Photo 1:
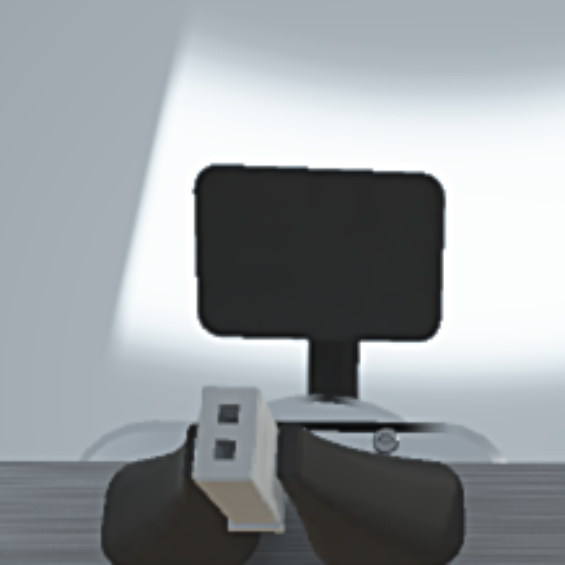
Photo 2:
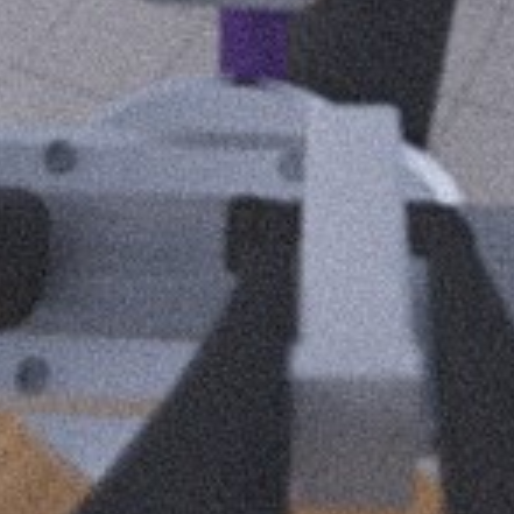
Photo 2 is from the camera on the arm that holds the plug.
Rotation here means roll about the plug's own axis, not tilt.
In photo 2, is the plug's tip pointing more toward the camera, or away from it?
away
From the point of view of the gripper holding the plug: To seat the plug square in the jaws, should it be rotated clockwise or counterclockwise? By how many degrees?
clockwise, 1°
